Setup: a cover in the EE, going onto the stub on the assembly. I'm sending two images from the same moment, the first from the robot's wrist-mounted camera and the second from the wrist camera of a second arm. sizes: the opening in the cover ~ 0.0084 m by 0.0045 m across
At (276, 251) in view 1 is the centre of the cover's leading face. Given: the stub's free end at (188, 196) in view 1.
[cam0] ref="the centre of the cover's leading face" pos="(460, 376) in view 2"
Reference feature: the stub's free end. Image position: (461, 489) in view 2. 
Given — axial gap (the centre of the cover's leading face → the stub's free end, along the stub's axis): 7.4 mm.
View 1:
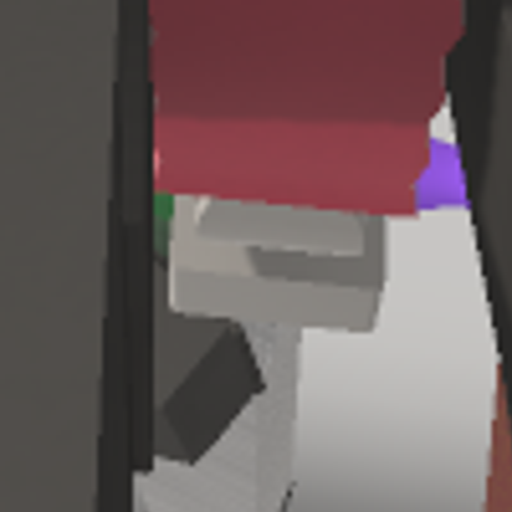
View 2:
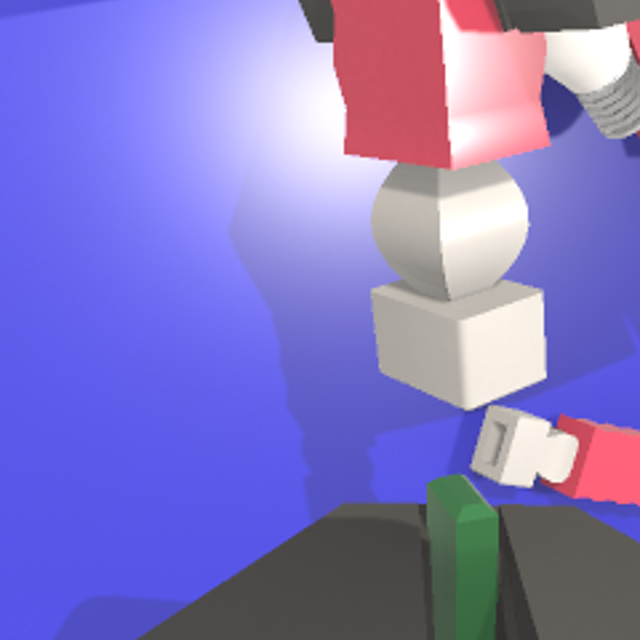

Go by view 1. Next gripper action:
Swing the cover's rear end 4° toward the viewer, pivoting on its leading end. Turn it 19° clockwise, as seen from its rear end. Move the cover 6.0 mm to the left and 6.3 mm away from the viewer. Then push it straight on.
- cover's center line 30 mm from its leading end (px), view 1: (294, 51)
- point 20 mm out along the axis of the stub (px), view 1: (178, 98)
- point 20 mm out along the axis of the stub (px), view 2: (462, 269)
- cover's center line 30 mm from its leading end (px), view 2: (434, 38)
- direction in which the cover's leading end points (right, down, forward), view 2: [0.10, 0.91, 0.41]
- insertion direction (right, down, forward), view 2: [0.02, 0.92, 0.39]
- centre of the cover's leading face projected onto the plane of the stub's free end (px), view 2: (460, 447)
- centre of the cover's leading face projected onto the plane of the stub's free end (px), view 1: (275, 281)

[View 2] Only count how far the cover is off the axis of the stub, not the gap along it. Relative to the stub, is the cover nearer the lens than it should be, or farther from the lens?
Farther

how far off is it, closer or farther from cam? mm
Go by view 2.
farther, 8.7 mm
